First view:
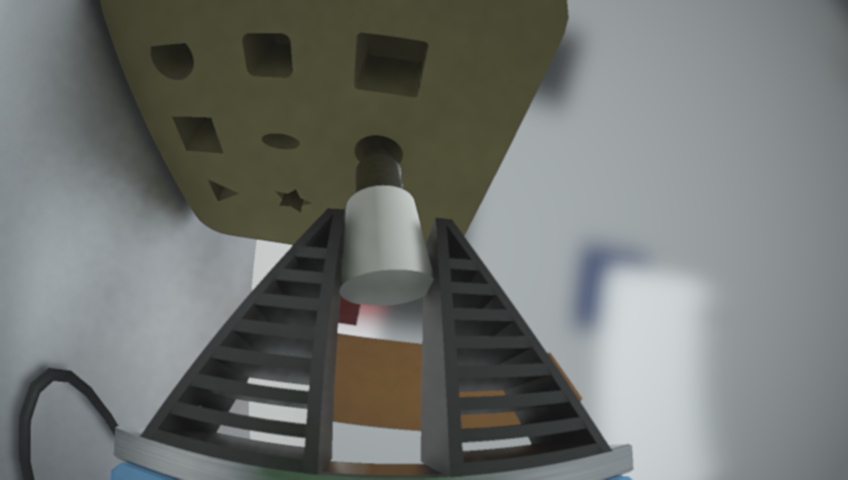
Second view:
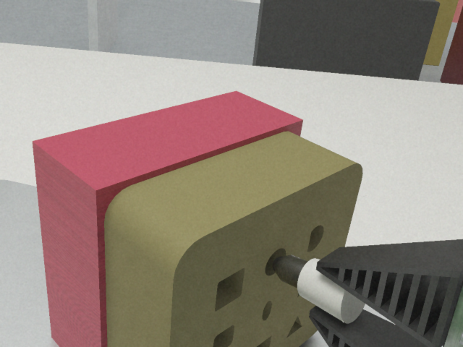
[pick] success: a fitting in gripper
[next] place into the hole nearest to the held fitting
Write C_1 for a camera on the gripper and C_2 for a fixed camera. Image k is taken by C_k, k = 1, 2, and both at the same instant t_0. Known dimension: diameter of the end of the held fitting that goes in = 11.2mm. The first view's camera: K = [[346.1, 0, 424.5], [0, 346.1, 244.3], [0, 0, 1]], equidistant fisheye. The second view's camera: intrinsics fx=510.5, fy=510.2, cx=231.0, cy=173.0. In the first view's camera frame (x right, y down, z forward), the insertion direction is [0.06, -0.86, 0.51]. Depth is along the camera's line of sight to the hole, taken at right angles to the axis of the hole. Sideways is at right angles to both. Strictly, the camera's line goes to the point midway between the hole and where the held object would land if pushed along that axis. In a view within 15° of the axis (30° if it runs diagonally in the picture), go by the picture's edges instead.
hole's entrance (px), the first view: (378, 153)
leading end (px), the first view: (376, 155)
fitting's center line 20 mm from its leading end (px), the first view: (381, 220)
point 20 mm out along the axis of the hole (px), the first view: (365, 216)
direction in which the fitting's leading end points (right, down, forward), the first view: [-0.13, -0.87, 0.47]
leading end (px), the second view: (276, 263)
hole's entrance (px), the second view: (275, 262)
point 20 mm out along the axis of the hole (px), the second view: (314, 288)
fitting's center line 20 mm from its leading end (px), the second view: (317, 281)
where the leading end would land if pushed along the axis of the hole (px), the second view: (275, 262)
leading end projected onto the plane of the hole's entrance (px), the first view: (377, 153)

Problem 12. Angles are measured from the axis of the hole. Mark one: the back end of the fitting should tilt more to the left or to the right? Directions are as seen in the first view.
left

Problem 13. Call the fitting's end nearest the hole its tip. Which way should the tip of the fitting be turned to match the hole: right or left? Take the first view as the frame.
Right
